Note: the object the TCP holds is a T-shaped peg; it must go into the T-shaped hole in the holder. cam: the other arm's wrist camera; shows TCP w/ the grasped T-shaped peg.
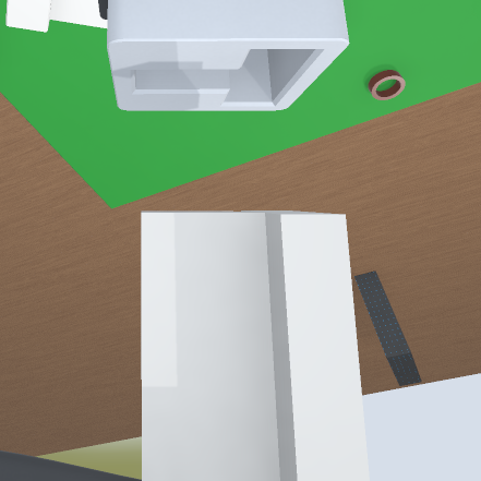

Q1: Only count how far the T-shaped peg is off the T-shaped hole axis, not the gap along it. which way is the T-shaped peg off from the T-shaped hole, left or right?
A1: right
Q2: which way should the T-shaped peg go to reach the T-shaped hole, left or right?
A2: left
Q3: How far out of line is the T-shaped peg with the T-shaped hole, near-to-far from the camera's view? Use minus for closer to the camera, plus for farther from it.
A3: -6.3 mm
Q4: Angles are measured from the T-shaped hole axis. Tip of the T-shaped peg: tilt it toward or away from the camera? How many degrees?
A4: Away, 6°
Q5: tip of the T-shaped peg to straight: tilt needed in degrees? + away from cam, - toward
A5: +6°
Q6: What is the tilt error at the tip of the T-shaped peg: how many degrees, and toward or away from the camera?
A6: 6° toward the camera
